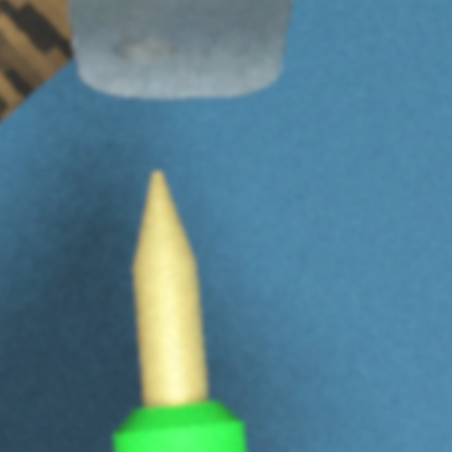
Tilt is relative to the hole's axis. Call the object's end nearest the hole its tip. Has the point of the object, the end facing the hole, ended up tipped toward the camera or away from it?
Toward the camera
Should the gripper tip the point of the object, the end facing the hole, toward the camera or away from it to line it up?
Away from it
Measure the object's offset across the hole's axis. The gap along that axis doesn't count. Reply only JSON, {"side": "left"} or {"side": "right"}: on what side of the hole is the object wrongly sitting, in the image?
{"side": "right"}
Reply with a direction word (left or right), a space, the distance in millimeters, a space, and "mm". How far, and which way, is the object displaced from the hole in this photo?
right 1 mm
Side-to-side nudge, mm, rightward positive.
-1 mm
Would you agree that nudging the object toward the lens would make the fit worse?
No
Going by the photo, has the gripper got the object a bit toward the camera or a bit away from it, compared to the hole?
A bit away from the camera, 1 mm.
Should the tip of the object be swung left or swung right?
It should be swung right.
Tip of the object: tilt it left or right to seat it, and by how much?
Right by 5°
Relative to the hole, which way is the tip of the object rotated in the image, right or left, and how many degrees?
Left, 5 degrees
